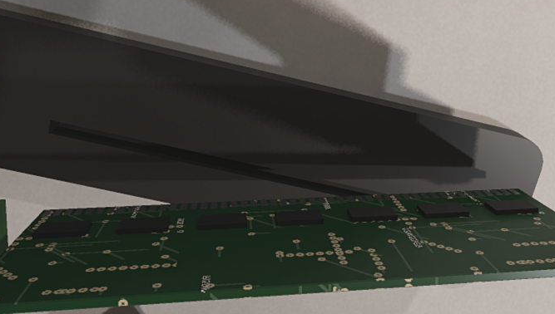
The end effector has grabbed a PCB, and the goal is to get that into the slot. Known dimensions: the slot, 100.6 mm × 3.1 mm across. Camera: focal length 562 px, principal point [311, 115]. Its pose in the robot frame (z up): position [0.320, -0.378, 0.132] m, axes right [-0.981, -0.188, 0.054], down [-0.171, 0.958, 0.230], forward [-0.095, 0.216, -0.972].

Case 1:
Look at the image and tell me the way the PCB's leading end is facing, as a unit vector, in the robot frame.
[0.07, 0.06, -1.00]
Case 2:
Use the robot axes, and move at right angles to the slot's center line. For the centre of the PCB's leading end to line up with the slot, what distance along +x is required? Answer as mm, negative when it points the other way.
+5.1
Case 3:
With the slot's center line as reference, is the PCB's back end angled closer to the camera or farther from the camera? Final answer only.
Closer
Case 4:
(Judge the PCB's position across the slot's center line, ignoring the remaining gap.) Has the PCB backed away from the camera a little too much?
Yes
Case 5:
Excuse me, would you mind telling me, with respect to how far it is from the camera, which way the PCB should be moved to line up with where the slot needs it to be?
Nearer the camera
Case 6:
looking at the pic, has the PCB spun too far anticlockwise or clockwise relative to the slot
anticlockwise
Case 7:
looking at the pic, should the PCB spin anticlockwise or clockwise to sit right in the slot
clockwise
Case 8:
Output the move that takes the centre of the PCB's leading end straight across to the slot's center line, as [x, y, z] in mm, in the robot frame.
[5.1, -0.5, 0.0]
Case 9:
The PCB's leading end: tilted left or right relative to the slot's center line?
Left
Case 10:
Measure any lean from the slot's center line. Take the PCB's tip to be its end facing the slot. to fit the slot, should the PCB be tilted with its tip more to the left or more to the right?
right
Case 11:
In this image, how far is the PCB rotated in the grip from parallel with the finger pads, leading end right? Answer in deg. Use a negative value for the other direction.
-8
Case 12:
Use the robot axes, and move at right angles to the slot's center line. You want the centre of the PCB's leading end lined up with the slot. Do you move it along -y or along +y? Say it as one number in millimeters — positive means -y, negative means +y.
+0.5
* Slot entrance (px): [271, 174]
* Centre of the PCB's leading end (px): [294, 201]
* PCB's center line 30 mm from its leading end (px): [313, 265]
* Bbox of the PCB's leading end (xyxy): [57, 188, 506, 216]
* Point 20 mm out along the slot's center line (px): [269, 208]
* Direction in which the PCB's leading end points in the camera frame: [-0.13, -0.18, 0.97]
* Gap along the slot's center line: 13.0 mm
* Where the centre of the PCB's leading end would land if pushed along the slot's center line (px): [292, 180]
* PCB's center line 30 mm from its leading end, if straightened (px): [298, 274]
